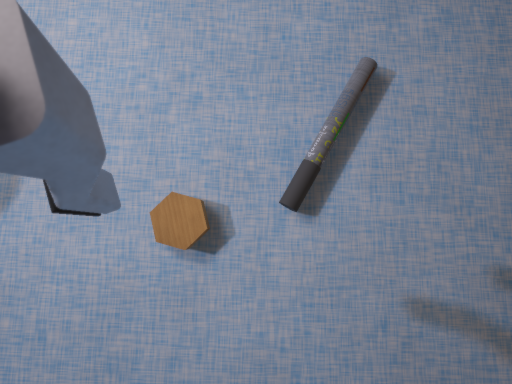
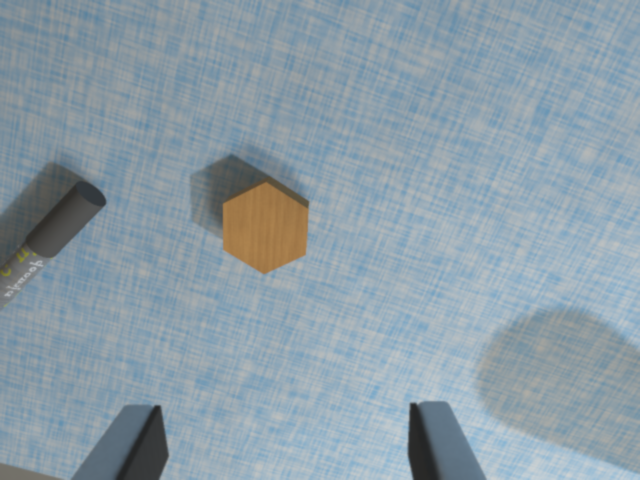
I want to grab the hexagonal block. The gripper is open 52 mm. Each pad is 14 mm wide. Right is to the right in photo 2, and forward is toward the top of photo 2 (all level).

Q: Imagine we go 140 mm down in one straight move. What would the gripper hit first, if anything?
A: The hexagonal block
